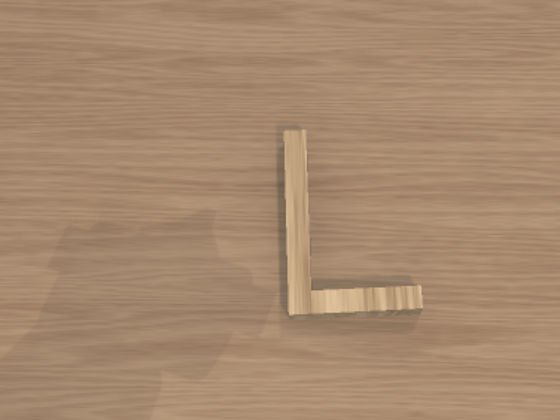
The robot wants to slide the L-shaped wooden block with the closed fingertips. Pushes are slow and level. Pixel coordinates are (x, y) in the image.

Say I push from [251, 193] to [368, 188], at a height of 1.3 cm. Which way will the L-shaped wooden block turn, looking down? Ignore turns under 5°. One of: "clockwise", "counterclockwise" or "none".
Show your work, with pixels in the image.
In the image, it goes mostly right.
The center of mass is at [322, 250].
The push's line passes above the center of mass.
Pushing right, above the center of mass, turns it clockwise.
Answer: clockwise
